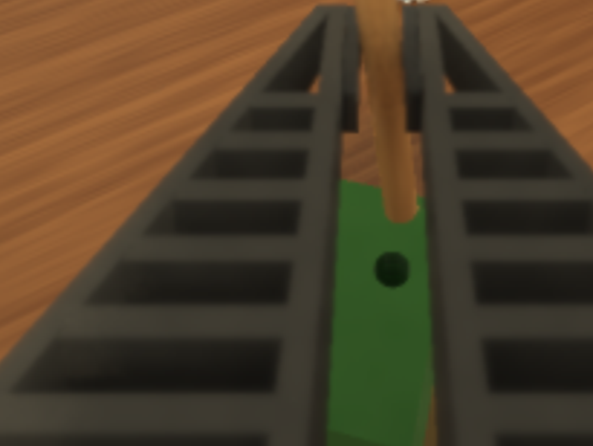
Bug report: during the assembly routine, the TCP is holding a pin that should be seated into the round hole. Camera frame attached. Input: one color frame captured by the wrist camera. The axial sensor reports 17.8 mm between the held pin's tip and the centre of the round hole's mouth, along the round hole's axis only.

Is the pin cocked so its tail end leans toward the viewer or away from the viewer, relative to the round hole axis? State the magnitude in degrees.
toward, 4°
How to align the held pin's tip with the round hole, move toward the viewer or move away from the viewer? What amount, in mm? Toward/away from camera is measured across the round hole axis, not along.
away, 0.3 mm
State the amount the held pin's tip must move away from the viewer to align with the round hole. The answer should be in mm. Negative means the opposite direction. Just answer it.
0.3
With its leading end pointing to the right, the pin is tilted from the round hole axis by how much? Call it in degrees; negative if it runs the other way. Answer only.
4
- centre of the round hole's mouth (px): (392, 269)
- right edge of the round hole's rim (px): (410, 269)
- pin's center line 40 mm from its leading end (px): (380, 36)
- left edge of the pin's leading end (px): (384, 207)
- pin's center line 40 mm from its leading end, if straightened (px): (404, 22)
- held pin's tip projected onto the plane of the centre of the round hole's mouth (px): (399, 271)
